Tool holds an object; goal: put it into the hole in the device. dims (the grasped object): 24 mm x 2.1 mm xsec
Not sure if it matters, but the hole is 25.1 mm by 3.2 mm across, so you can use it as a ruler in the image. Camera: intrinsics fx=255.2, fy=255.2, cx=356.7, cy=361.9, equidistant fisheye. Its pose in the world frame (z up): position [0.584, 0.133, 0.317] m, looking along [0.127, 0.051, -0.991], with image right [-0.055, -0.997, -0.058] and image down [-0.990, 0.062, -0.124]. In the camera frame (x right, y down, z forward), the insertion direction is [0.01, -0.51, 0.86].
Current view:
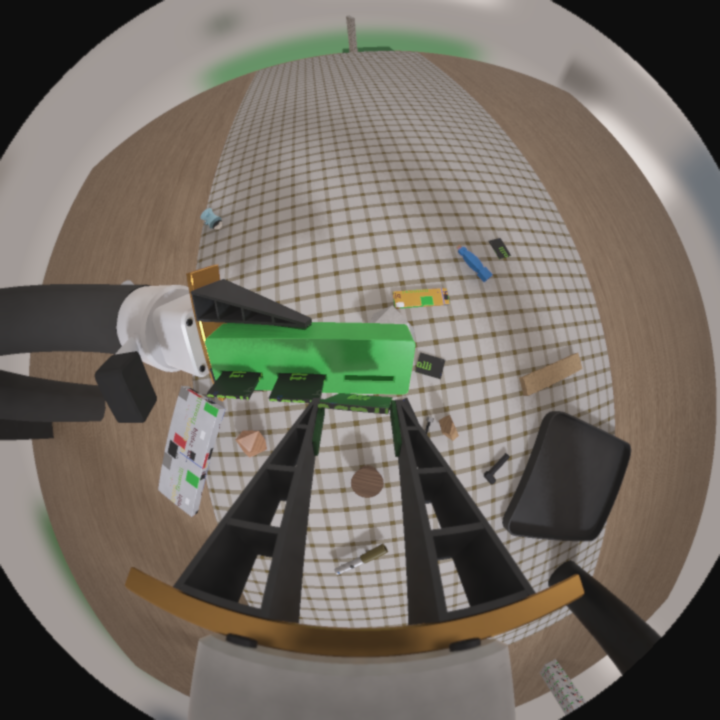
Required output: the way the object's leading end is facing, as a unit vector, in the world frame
[0.09, -0.12, -0.99]

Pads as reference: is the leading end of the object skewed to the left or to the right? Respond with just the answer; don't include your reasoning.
right

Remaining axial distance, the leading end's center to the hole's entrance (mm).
15 mm

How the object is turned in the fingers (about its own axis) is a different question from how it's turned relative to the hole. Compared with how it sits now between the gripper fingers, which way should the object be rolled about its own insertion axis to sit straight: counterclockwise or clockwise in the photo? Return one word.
counterclockwise

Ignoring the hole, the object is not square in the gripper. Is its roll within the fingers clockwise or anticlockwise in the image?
Clockwise

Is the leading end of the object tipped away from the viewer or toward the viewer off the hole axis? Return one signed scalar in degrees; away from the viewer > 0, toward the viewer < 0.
32

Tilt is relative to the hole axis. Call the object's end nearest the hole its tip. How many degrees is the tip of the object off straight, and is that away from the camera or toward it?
32°, away from the camera

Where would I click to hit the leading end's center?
[365, 397]

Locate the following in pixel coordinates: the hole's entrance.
[369, 378]

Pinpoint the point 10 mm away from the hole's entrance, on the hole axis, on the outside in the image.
[369, 390]

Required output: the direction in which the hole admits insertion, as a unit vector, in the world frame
[0.62, 0.00, -0.79]

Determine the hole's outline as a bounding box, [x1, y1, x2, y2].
[344, 375, 394, 381]

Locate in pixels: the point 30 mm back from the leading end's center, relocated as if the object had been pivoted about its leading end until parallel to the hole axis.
[367, 448]

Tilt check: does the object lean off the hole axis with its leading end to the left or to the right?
right

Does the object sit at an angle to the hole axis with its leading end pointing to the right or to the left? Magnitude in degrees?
right, 8°

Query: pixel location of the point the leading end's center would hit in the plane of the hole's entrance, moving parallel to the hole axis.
[365, 378]

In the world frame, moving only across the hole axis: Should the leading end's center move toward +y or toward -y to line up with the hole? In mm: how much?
-y, 2 mm

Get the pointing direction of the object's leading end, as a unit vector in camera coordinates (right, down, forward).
[0.17, 0.02, 0.98]
